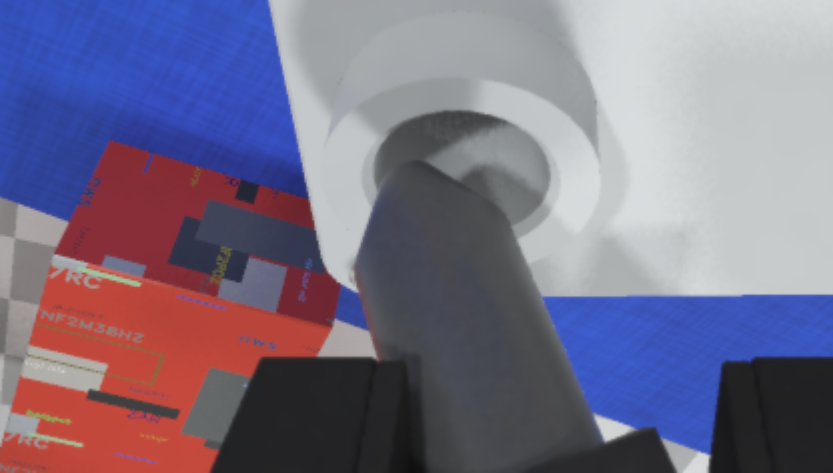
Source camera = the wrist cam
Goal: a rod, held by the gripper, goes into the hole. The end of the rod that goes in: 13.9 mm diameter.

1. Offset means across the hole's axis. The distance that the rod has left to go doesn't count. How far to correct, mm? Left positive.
-5.0 mm
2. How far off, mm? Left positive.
5.0 mm
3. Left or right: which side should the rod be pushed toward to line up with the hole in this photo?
right
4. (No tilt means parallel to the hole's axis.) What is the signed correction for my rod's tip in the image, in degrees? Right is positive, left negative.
22°
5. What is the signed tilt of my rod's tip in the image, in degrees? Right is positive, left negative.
-22°
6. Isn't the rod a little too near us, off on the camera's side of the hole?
Yes
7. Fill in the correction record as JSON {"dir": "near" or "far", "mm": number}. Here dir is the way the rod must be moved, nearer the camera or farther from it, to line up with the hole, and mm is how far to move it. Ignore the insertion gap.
{"dir": "far", "mm": 3.7}
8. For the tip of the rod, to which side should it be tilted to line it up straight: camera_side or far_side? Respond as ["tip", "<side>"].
["tip", "far_side"]
